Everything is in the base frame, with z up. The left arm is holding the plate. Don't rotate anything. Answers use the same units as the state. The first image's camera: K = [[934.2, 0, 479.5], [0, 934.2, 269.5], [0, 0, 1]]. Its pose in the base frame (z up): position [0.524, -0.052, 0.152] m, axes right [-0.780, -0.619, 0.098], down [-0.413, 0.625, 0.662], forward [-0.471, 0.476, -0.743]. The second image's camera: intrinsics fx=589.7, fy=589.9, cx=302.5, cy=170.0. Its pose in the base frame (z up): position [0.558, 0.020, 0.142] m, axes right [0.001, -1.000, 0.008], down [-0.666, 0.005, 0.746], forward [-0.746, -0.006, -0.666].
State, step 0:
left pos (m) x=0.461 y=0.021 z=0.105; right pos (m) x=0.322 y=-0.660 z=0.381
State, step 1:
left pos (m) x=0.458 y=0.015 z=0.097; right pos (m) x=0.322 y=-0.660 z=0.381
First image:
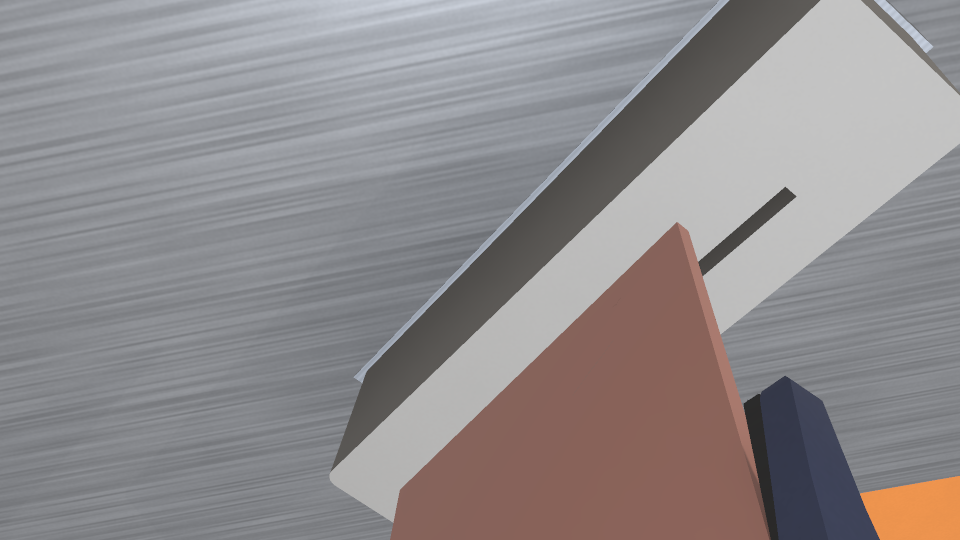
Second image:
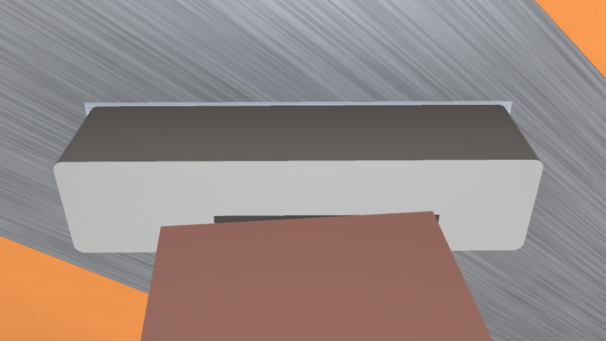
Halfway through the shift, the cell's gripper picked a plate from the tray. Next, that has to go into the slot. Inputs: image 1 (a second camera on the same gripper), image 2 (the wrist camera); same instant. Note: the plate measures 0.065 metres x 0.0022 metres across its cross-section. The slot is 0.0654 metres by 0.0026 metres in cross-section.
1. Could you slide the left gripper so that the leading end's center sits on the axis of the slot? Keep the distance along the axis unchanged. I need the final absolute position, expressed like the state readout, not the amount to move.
x=0.441 y=0.007 z=0.102
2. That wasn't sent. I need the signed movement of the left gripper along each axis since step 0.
x=-0.003 y=-0.006 z=-0.008
